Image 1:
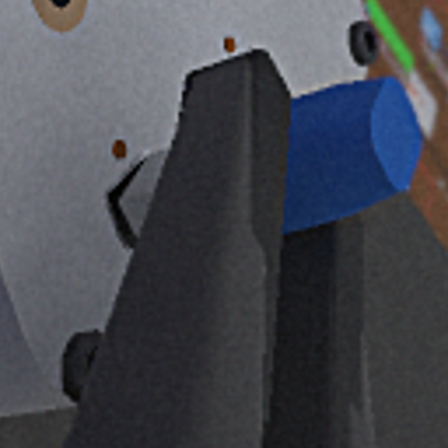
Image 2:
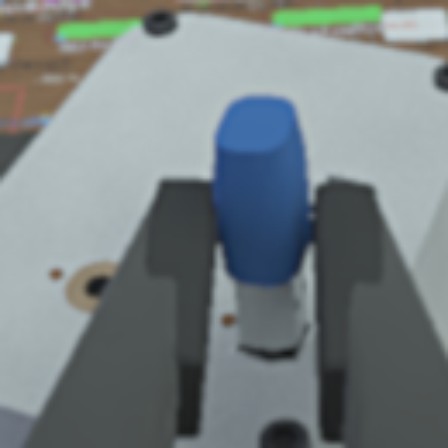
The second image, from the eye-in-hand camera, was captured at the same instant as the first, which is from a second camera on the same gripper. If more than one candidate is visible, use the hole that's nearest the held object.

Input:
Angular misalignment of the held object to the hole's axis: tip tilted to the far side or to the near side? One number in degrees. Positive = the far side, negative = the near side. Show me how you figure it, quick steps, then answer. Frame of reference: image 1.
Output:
Tip at (147, 207)
30 mm back along its center line: (387, 134)
If it were straight, that would be at (386, 155)
The difference has a component of 5.2 px to the far side
At about 4.7 px/mm, that's 5.2 / 4.7 = 1.1 mm
Its back end leans asin(1.1 / 30) = 2° that way, so its tip points to the near side
Answer: -2
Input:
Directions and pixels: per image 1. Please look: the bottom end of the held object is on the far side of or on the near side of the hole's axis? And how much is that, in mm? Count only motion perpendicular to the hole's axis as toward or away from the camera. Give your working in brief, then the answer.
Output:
Image 1: tip at (147, 207), hole at (139, 208)
Image 2: tip at (276, 328), hole at (276, 333)
Let g be the gap along the axis, d the offset away from image 1's camera, and s the offset downward in image 1
s ≈ 0.1 mm
In image 1 it looks 0.8 mm out along the axis: 0.79 g + 0.61 d = 0.8
In image 2 it looks 0.1 mm across the axis (right is positive): 0.75 d + 0.66 s = 0.1
Solving: g = 1.0 mm, d = 0.0 mm
Answer: 0.0 mm
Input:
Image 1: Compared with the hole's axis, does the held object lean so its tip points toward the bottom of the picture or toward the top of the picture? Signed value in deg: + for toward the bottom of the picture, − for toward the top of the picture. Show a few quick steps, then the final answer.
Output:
Tip at (147, 207)
30 mm back along its center line: (387, 134)
If it were straight, that would be at (386, 155)
The difference has a component of 20.6 px toward the top of the picture
At about 10.78 px/mm, that's 20.6 / 10.78 = 1.9 mm
Its back end leans asin(1.9 / 30) = 4° that way, so its tip points toward the bottom of the picture
Answer: +4
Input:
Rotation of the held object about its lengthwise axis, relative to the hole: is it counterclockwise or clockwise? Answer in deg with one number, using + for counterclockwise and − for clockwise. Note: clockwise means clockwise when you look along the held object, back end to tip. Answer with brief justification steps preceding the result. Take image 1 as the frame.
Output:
Across its tip, its midline runs from (132, 178) to (162, 235)
Matched to the hole, that would run from (134, 175) to (160, 238)
So it's rolled about 8° counterclockwise
Answer: +8
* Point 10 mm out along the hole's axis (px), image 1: (214, 192)
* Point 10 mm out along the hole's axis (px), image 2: (271, 275)
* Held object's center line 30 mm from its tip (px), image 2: (256, 130)
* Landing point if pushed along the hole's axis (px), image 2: (277, 333)
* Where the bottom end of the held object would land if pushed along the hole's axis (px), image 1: (140, 208)
